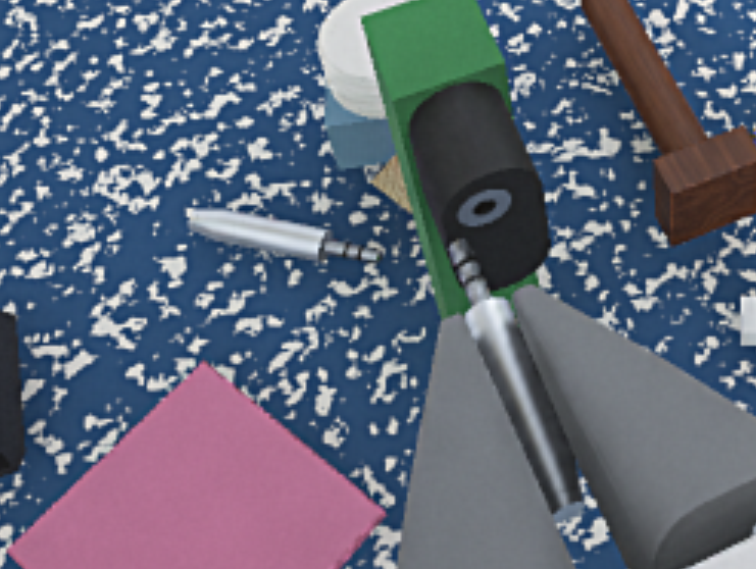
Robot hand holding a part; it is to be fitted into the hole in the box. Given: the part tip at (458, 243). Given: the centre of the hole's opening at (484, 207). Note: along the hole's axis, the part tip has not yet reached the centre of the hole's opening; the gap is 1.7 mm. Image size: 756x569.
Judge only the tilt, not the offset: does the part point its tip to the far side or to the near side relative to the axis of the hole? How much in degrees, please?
1° to the far side
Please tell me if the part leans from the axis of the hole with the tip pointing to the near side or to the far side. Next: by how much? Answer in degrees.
1° to the far side
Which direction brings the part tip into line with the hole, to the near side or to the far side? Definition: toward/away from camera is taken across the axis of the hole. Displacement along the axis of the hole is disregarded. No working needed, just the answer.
near side
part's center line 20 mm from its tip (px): (499, 345)
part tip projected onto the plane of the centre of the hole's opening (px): (454, 235)
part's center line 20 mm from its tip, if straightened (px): (498, 347)
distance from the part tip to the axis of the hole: 7.4 mm
